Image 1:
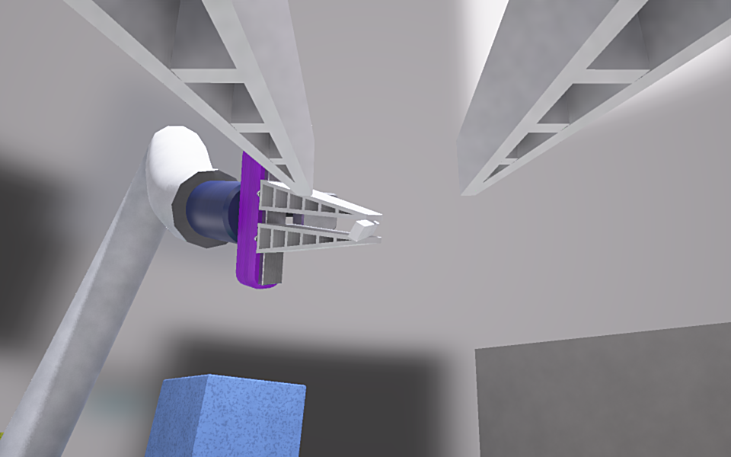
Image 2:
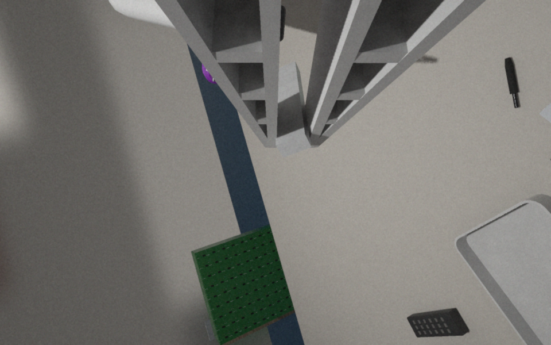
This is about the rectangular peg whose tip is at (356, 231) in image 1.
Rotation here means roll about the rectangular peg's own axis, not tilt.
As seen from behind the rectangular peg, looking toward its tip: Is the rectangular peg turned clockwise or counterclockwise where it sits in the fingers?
Counterclockwise
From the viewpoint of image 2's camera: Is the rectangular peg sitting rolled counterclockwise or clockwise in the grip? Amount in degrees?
Counterclockwise, 26 degrees
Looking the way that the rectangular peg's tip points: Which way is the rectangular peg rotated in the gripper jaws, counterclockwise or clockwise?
Counterclockwise
